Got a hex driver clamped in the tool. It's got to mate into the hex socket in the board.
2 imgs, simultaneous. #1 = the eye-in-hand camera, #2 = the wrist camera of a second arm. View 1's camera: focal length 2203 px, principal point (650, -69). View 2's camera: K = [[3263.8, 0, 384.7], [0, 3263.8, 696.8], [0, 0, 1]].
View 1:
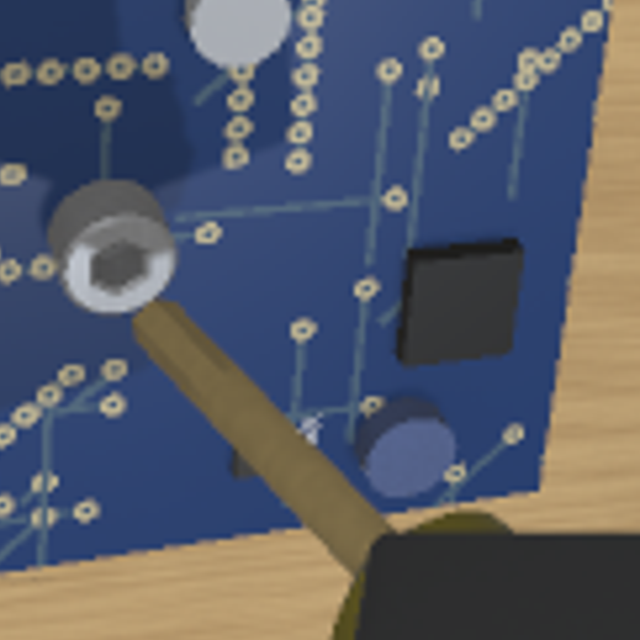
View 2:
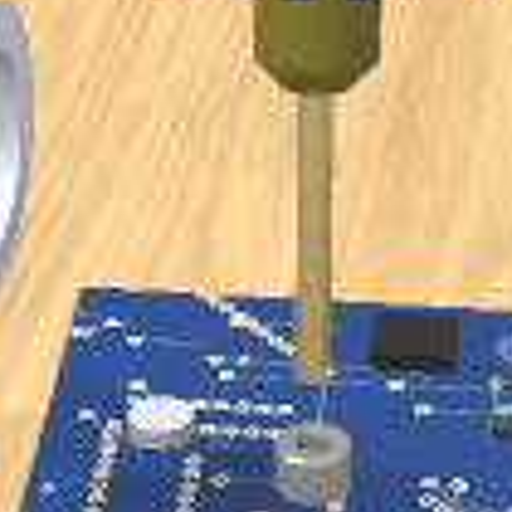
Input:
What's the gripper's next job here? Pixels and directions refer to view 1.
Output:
Tilt the hex driver's rear end 14.4° left and 4.1° toward the camera, pivoting on its tip. Twist it 8.6° clockwise, as seen from its rear end. Shift the hex driver 0.8 mm left. Then slide it straight in.

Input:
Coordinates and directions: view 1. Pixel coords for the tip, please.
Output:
(153, 318)

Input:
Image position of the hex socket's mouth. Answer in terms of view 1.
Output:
(120, 268)

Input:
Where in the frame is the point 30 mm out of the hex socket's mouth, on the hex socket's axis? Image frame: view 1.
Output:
(222, 542)

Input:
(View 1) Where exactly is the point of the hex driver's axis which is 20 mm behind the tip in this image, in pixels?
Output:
(305, 480)

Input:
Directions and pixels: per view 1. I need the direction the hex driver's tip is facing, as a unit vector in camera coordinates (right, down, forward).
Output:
[-0.62, -0.37, 0.69]

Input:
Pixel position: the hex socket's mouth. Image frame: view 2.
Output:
(313, 441)

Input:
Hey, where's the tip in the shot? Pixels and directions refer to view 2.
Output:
(312, 381)

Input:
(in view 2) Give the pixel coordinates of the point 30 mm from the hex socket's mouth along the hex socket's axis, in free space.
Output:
(315, 187)

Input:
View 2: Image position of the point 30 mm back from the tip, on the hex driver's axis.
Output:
(316, 92)

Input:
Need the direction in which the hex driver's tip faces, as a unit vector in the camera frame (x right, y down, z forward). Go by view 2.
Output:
[-0.02, 0.92, 0.39]

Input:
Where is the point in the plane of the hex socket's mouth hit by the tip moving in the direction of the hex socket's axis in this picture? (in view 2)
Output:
(311, 436)

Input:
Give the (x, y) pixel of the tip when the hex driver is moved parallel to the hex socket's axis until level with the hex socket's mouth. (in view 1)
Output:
(132, 264)
